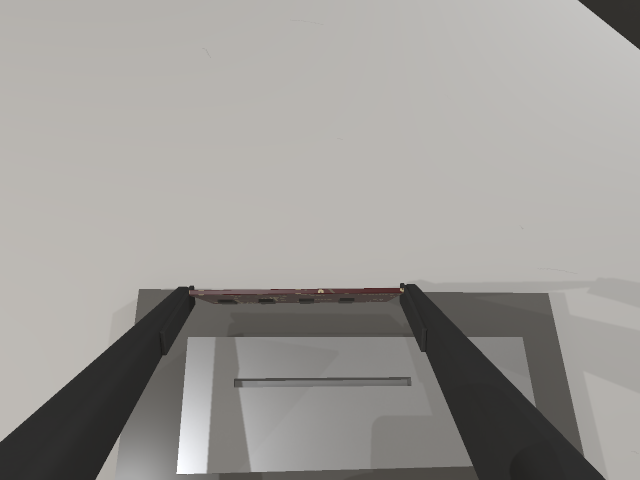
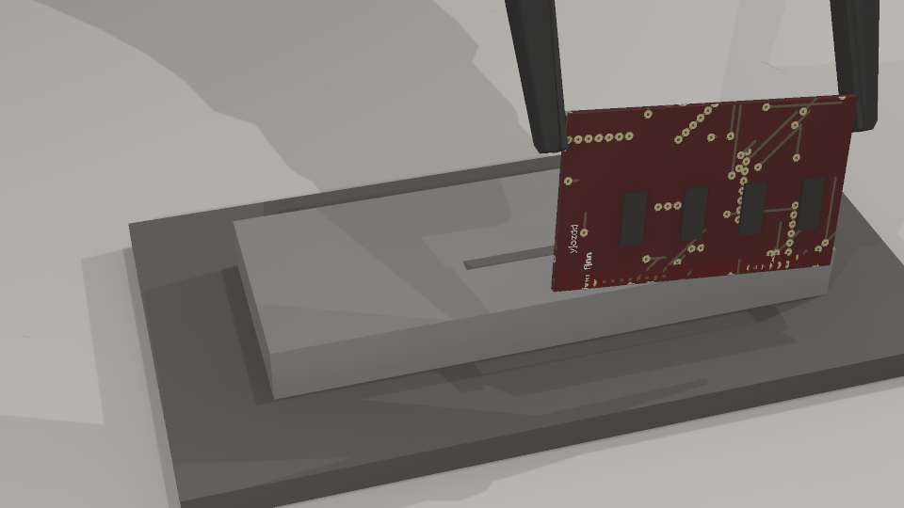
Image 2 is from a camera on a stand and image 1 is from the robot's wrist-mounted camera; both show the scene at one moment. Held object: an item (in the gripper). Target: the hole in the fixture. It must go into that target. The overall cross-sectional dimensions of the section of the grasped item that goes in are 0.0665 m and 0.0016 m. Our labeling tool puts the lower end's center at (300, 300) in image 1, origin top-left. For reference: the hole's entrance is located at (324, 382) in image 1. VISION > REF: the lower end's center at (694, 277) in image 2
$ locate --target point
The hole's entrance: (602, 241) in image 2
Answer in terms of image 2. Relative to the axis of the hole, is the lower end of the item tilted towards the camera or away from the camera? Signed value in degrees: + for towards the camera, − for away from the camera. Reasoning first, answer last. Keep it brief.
If it were straight, the item would be seen about 51° from end-on
It's seen about 66° from end-on
Its top leans 66 - 51 = 15° away from the camera, so its lower end points towards the camera
Final answer: +15

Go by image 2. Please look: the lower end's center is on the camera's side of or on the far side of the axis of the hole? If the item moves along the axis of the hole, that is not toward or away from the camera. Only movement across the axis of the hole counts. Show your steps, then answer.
Lower end at (694, 277), hole at (602, 241)
Gap along the axis ≈ 10.3 mm
Pushed straight in, it lands at (688, 312)
Its miss has a component of 59.4 px towards the camera
Scale that way ≈ 2.75 px/mm
Offset = 59.4 / 2.75 = 21.6 mm
Final answer: Camera's side
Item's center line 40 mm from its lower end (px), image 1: (296, 291)
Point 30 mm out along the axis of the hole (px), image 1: (334, 367)
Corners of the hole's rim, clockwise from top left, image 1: (234, 378), (410, 377), (411, 385), (233, 387)
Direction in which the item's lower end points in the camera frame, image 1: [-0.01, 0.19, 0.98]
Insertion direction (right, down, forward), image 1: [-0.10, 0.42, 0.90]
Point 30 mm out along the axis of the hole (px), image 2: (612, 137)
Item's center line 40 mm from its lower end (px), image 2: (715, 103)
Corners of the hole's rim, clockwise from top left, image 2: (462, 261), (730, 214), (736, 222), (466, 270)
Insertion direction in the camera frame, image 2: [-0.02, 0.77, 0.63]
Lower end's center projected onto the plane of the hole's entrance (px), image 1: (298, 308)

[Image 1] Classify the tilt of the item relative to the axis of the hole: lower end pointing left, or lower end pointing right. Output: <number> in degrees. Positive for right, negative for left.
+5

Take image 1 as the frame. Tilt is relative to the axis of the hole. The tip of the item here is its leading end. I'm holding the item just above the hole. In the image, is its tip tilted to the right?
Yes
